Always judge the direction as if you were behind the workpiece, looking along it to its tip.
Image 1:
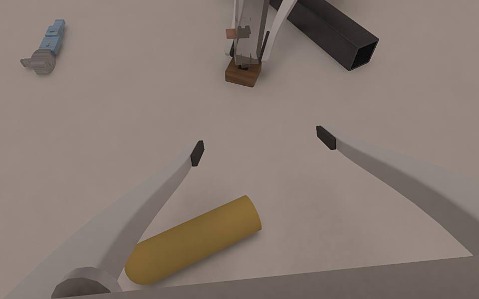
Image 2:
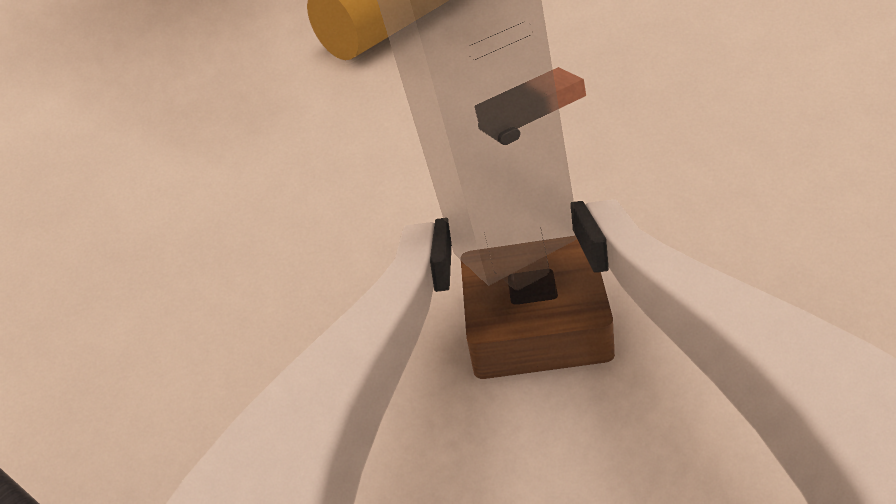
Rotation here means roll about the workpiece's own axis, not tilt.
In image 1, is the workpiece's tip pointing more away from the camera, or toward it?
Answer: away

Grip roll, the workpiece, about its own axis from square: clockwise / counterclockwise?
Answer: counterclockwise
